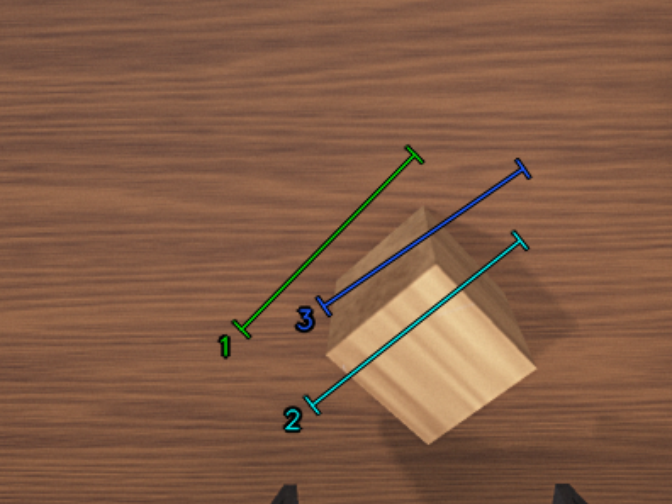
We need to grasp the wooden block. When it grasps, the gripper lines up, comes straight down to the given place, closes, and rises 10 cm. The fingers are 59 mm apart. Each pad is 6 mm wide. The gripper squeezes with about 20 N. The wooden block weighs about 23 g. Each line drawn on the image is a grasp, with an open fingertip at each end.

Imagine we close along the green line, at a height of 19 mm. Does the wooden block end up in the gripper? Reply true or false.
false
